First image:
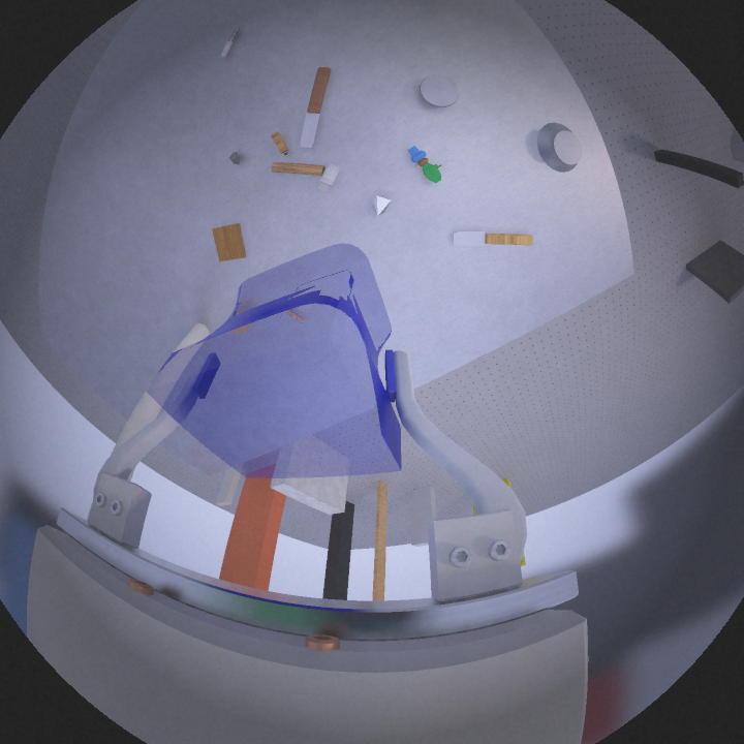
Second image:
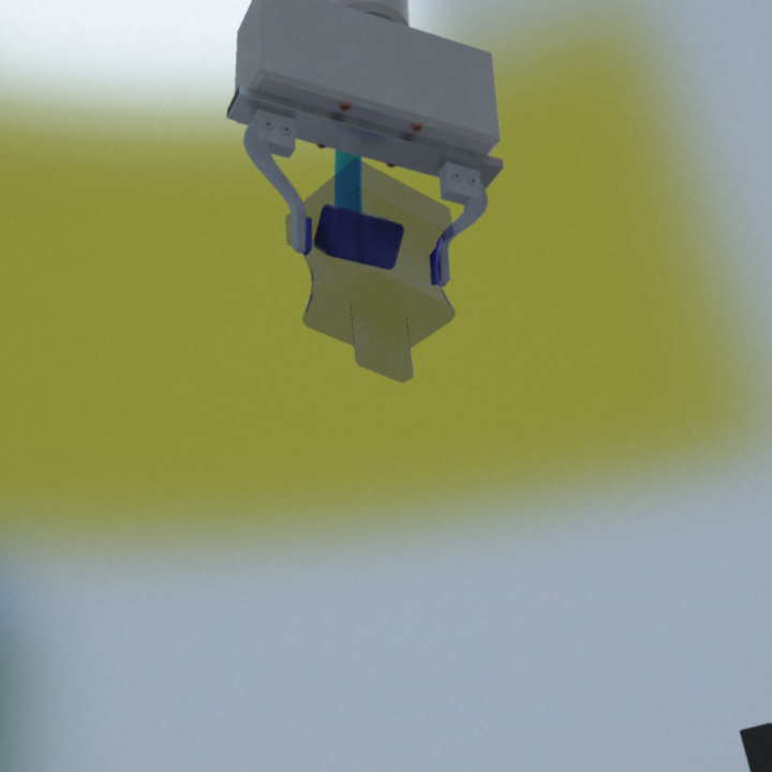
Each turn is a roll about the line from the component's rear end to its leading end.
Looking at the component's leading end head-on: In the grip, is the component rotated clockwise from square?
Yes
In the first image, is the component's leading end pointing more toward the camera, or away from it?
Away
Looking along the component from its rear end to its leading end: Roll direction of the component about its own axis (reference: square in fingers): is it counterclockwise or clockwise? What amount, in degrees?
Counterclockwise, 18°
